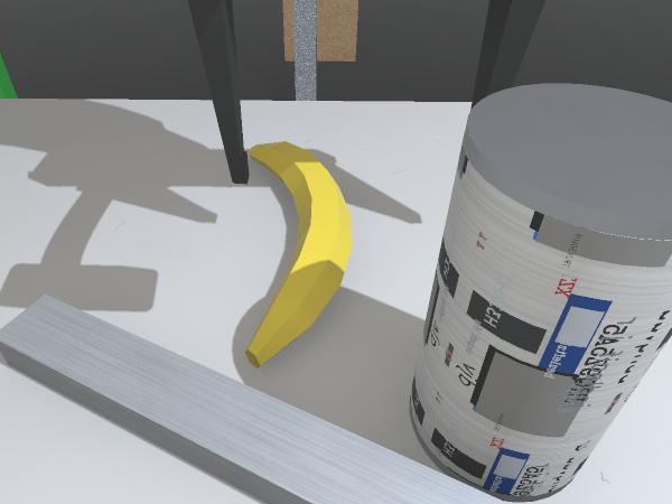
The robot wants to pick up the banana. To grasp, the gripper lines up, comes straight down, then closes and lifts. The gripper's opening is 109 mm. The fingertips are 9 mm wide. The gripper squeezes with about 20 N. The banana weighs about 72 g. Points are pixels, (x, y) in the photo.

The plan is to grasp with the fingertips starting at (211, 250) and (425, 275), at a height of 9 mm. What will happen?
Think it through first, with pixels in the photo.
Way in: clear.
The fingers overlap it by 15 mm from their tips.
Width at the pads: 27 mm
Once gripped, the pads press on it head-on.
Weight: about 72 g
Center of mass: (307, 217), 36 mm horizontally from the middle of where it's gripped
The pads can hold that.
Answer: It's held firmly, and lifts cleanly.
